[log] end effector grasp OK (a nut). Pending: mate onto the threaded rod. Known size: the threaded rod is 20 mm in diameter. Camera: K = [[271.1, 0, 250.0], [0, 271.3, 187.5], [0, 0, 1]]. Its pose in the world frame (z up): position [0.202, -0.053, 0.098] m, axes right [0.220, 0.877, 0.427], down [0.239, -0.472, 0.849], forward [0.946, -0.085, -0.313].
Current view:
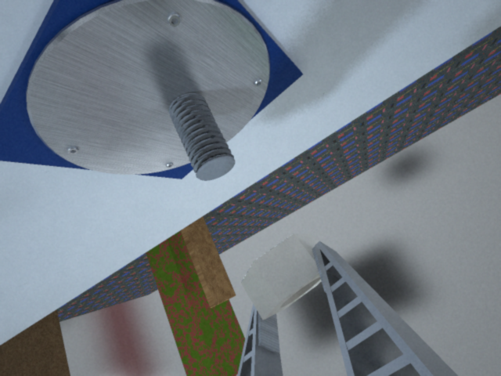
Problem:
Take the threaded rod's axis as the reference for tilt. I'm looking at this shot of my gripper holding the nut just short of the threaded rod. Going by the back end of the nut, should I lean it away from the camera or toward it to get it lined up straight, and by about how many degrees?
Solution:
Away from the camera, 11°
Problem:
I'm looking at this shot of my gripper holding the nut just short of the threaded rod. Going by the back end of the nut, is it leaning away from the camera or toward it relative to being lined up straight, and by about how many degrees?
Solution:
Toward the camera, 11°
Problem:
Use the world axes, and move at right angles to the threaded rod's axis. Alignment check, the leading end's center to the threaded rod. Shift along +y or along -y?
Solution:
-y
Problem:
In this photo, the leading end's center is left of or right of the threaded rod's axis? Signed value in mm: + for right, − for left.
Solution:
7
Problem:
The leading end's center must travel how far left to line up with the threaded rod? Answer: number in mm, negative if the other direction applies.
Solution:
7
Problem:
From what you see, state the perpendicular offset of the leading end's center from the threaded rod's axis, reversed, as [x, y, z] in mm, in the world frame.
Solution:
[-6.5, -6.3, 0.0]
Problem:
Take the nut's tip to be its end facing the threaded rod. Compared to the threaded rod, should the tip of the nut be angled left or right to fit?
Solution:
Right.
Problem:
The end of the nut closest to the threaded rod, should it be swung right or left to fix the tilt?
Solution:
It should be swung right.
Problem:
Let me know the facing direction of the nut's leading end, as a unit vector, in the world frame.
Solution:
[0.16, -0.18, -0.97]
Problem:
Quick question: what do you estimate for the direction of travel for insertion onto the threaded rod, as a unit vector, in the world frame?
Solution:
[0.00, 0.00, -1.00]
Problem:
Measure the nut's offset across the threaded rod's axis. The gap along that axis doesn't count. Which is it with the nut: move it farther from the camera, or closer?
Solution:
Move it closer to the camera, 6 mm.
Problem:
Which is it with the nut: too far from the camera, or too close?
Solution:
Too far from the camera, 6 mm.
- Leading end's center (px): (276, 257)
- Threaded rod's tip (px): (216, 170)
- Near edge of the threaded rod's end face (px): (212, 162)
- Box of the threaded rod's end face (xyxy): [198, 158, 234, 180]
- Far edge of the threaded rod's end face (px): (220, 176)
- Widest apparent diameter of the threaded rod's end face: 39 px
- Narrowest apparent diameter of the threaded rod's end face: 16 px
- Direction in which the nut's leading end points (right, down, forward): [-0.53, -0.70, 0.47]
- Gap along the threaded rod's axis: 47 mm
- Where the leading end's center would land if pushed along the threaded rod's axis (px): (232, 168)
